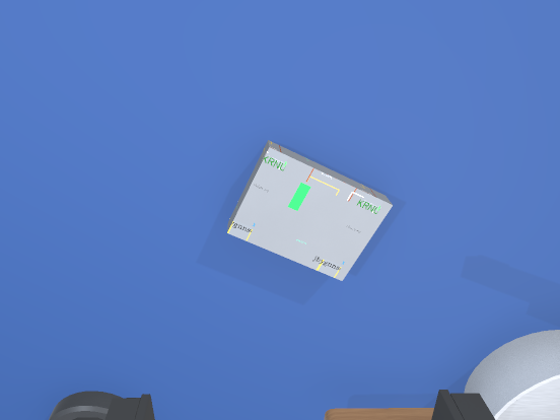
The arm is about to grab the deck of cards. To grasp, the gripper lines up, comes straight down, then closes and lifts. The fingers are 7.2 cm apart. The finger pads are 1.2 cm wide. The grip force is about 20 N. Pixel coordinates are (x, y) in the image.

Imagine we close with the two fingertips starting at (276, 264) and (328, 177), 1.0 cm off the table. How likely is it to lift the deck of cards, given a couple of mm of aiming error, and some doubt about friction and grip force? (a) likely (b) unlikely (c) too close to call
b
